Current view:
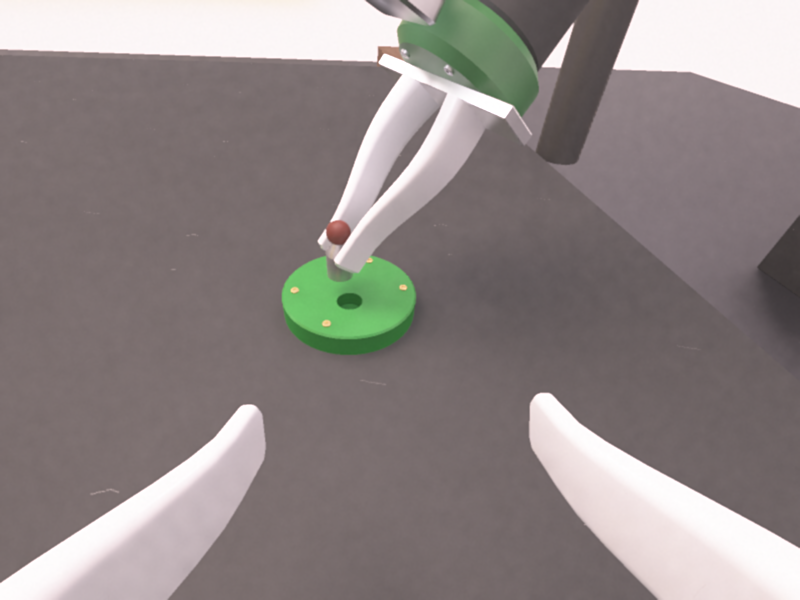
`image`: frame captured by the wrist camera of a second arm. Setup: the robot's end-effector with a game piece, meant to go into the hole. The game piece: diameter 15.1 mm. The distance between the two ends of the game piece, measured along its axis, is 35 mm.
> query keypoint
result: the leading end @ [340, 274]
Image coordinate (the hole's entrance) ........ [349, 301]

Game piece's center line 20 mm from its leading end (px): [339, 245]
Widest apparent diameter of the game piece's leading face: 24 px
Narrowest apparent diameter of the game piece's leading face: 15 px
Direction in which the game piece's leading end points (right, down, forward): [-0.05, 0.73, 0.68]
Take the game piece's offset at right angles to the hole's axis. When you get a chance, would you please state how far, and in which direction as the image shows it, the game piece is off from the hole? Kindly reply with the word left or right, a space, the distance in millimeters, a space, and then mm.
left 5.1 mm
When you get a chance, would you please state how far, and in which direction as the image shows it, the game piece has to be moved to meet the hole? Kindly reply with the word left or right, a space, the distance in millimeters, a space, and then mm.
right 5.1 mm
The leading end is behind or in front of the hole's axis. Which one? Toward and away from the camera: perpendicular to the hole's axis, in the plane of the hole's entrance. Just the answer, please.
Behind
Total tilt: 1°
